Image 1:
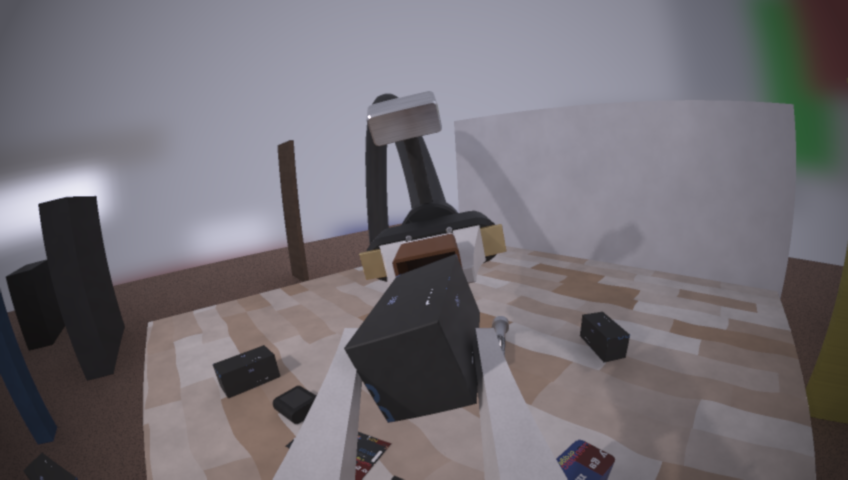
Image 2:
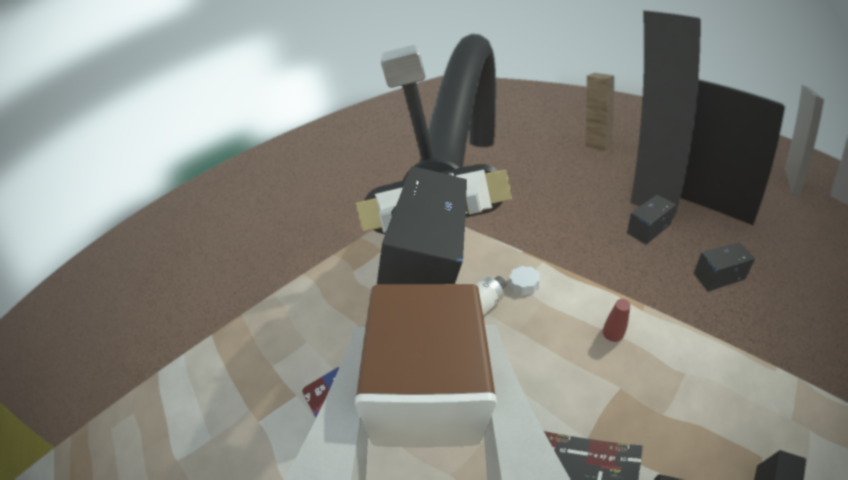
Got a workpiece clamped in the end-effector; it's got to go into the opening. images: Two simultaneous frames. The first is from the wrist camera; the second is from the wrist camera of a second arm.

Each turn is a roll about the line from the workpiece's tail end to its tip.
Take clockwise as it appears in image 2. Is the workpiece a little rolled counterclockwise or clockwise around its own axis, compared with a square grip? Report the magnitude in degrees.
Clockwise, 23.7 degrees

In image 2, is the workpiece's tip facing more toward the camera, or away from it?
Toward
